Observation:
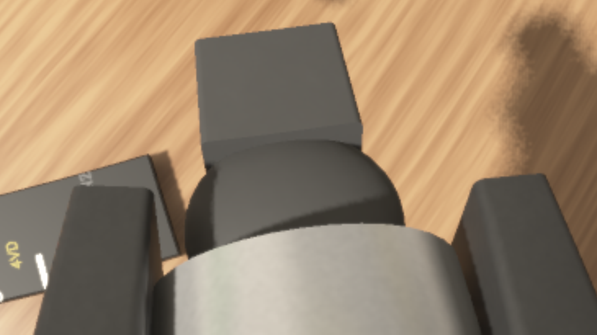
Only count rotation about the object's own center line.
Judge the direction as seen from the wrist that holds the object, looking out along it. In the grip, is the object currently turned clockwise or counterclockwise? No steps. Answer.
counterclockwise
